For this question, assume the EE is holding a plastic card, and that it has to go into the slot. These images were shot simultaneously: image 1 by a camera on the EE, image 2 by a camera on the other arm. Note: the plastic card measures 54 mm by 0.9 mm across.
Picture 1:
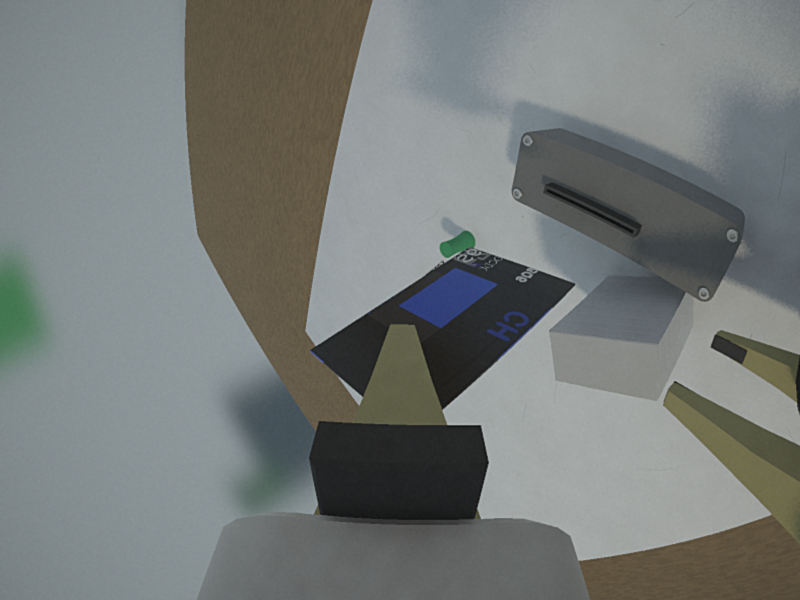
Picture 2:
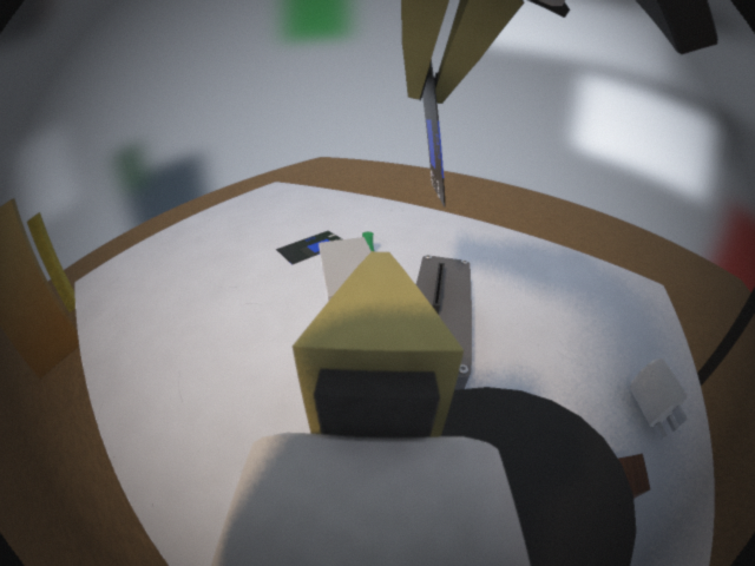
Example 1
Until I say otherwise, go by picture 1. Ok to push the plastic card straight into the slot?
Not yet. Swing the plastic card's rear end 5° up in the image and 6° closer to the camera, pivoting on its tip. Twist it 12° clockwise, as seen from its rear end. Move the plastic card 5.9 mm up in the image and 5.7 mm closer to the camera. Then push it straight in.
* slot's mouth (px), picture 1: (588, 209)
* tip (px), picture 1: (518, 263)
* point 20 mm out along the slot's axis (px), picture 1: (573, 218)
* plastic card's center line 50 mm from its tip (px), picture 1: (435, 327)
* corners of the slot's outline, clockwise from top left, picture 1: (547, 188), (633, 230), (632, 233), (546, 191)
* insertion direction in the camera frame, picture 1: [0.75, -0.38, 0.55]
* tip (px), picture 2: (437, 194)
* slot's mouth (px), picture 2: (439, 281)
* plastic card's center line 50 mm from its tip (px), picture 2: (431, 118)
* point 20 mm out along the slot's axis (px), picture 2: (442, 259)
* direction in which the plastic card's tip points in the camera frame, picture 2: [0.14, 0.82, 0.55]
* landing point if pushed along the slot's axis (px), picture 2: (429, 280)
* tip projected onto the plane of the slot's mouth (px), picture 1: (586, 223)
